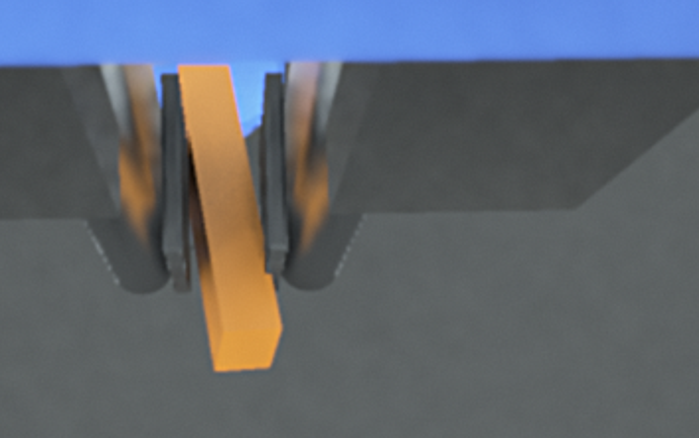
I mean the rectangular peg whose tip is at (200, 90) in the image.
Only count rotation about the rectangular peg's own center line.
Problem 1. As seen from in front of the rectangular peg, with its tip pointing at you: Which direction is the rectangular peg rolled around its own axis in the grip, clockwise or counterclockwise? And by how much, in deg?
counterclockwise, 7.4°
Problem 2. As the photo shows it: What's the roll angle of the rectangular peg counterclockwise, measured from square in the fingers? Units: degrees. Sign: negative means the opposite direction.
-7.4
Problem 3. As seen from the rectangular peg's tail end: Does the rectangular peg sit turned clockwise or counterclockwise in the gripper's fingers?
clockwise
